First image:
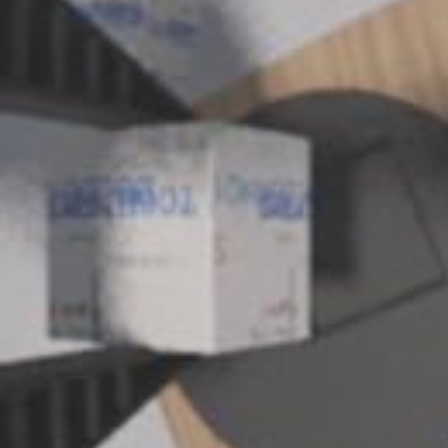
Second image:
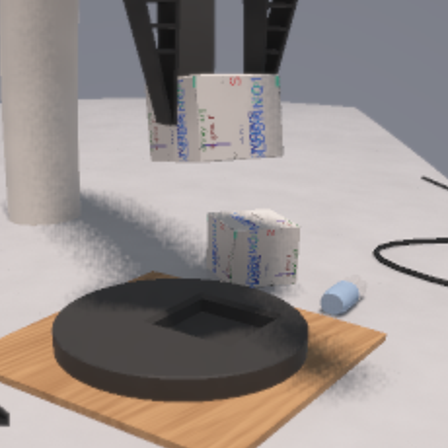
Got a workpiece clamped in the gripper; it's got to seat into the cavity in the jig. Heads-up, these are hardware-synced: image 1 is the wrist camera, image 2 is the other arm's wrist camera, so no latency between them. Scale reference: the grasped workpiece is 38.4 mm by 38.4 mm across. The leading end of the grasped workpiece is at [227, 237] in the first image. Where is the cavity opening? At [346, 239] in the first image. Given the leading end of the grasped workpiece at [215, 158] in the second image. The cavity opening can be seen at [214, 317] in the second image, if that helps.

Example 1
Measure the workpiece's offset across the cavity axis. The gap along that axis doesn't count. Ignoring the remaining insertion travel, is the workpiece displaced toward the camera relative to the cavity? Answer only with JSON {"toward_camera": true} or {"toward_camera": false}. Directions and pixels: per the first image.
{"toward_camera": false}
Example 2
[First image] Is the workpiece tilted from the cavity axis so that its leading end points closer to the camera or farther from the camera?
Closer
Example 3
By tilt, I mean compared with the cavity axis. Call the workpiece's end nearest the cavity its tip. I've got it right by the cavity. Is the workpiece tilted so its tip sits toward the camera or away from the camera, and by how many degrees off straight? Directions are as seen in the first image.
Tip toward the camera, 8°
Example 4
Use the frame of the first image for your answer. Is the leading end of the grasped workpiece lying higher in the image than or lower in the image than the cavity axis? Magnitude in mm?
0.2 mm higher
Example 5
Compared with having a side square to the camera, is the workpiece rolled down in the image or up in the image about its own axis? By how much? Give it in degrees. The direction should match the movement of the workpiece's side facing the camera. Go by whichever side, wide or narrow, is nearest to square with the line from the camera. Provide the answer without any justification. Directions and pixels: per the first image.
0°
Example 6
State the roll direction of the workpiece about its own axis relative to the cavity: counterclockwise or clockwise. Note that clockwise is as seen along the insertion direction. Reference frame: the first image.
Clockwise
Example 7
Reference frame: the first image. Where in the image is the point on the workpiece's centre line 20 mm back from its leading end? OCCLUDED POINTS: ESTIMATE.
[167, 237]
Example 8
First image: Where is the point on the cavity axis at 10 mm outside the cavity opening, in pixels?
[333, 238]
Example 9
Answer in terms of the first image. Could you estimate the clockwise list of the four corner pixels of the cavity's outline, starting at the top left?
[256, 200], [384, 140], [441, 279], [309, 335]
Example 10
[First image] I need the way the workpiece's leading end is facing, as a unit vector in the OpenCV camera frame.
[0.39, 0.00, 0.92]
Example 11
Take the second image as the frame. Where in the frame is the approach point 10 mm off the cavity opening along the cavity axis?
[214, 296]
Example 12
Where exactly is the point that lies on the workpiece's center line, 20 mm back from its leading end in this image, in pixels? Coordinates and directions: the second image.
[212, 110]
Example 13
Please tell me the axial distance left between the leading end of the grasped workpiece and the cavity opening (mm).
69.7
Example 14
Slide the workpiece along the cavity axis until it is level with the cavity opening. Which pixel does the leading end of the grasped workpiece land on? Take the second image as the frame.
[212, 315]
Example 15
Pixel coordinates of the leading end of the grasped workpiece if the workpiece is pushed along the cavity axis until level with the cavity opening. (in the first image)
[339, 238]
